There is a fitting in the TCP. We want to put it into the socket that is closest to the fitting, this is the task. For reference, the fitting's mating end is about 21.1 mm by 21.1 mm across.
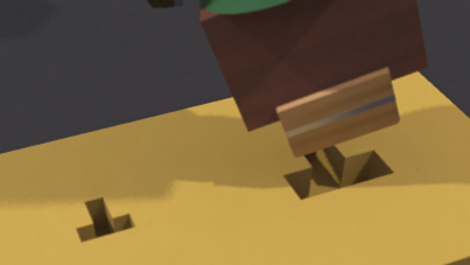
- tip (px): (339, 111)
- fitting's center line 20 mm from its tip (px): (312, 23)
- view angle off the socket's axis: 52.8 deg
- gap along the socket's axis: 12.0 mm
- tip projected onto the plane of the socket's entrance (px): (332, 159)
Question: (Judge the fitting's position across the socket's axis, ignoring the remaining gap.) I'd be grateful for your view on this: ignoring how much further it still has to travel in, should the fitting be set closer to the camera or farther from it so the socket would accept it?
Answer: farther
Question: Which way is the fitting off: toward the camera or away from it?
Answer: Toward the camera, 0.9 mm.
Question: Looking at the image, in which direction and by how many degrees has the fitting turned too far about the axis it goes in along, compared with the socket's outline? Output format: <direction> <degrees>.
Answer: clockwise 20.7
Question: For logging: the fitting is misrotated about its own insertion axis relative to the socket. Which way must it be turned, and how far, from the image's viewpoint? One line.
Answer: counterclockwise 20.7 degrees
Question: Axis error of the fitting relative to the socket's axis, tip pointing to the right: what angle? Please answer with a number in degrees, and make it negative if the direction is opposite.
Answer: 21.3
